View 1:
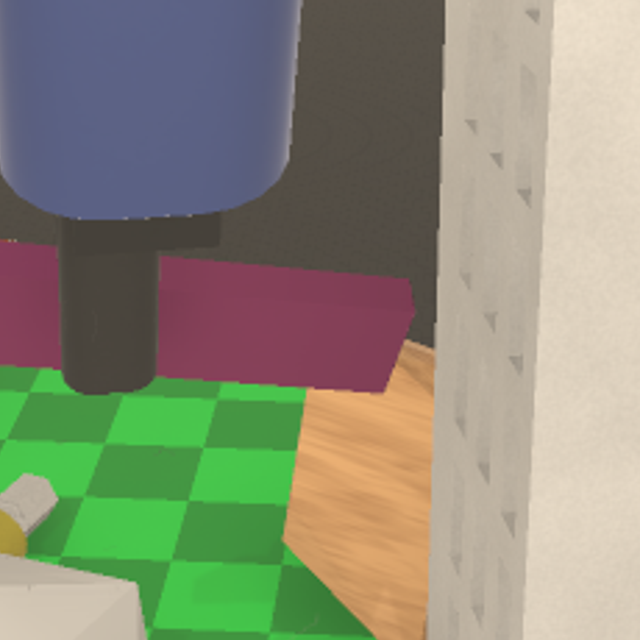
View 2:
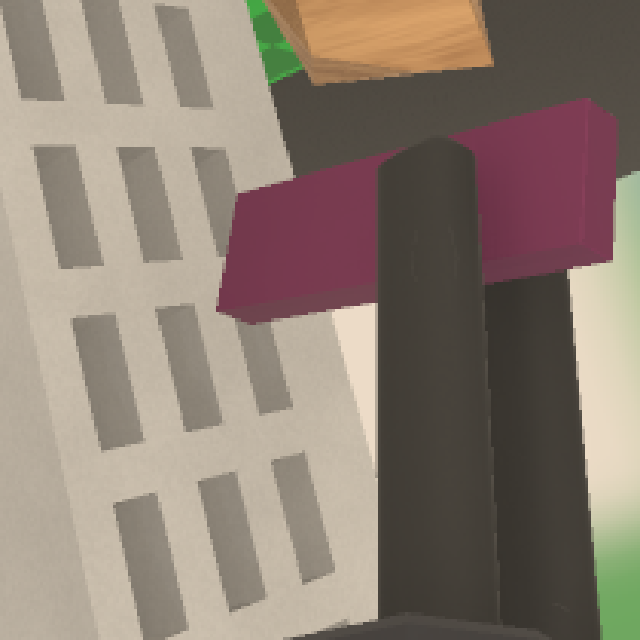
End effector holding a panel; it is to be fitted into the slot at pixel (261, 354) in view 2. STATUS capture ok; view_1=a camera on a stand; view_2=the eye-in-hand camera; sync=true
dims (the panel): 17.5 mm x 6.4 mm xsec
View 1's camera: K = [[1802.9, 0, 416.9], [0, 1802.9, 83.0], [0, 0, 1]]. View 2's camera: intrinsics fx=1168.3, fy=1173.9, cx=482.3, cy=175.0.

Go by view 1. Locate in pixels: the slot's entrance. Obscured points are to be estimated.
(467, 228)
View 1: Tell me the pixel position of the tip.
(397, 337)
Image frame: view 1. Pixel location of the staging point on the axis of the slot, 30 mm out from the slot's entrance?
(266, 242)
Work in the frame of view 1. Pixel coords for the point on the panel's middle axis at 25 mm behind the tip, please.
(226, 322)
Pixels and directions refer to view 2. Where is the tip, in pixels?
(242, 258)
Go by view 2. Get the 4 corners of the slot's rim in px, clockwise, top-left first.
(229, 299), (263, 295), (293, 408), (259, 415)
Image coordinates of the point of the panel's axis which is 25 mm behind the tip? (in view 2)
(370, 230)
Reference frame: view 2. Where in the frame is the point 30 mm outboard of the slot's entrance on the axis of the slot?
(399, 294)
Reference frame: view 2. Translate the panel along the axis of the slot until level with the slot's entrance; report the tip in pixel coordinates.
(189, 286)
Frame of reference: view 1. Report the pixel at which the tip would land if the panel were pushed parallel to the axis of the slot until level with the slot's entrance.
(482, 330)
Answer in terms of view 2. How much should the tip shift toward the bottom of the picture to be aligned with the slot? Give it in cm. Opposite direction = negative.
1.4
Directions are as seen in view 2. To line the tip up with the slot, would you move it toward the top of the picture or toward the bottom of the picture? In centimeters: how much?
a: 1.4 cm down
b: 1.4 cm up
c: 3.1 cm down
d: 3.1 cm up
a
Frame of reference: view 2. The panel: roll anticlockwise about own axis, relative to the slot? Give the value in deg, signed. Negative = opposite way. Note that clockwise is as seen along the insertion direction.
-22
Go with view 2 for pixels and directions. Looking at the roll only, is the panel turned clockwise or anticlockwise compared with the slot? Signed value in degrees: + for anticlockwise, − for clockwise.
-22
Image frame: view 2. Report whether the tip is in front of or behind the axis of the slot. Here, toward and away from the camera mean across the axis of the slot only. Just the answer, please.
In front
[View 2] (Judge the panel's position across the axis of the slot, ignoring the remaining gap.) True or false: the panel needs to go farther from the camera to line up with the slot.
True
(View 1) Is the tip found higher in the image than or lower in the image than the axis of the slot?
Lower
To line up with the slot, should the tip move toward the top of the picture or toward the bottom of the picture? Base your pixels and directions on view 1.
Up
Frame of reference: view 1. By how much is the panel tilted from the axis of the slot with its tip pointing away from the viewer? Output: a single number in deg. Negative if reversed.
4
